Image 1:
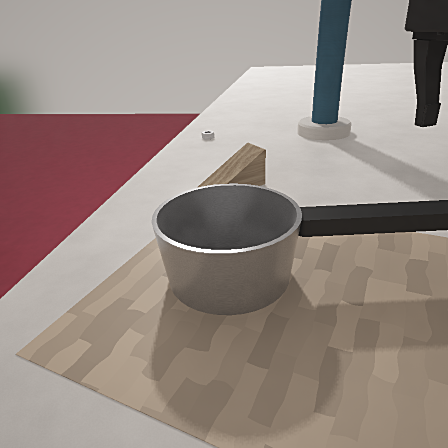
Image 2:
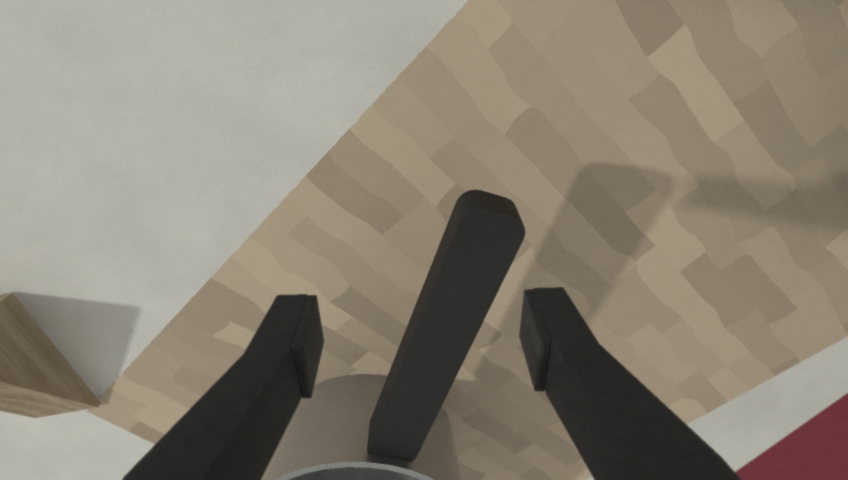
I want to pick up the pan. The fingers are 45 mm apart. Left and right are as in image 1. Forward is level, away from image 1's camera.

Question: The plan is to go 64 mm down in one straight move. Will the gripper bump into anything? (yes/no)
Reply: yes
